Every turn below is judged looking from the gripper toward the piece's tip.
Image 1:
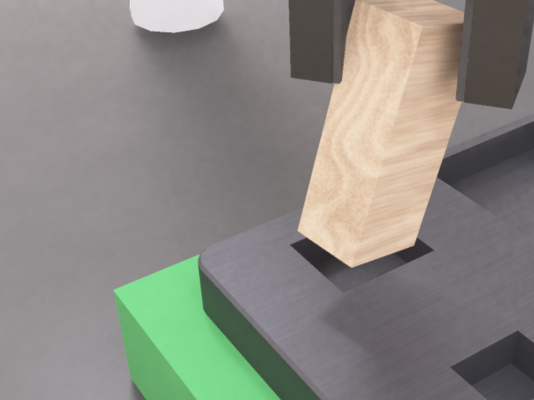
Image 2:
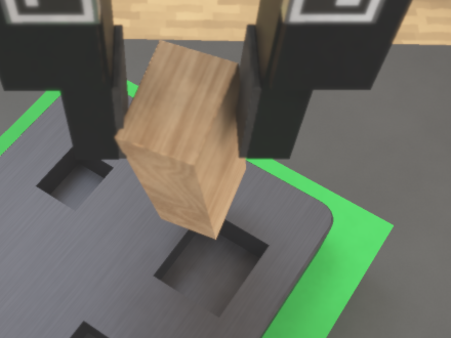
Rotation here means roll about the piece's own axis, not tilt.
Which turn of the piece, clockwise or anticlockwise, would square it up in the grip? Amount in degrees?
Anticlockwise, 24 deg
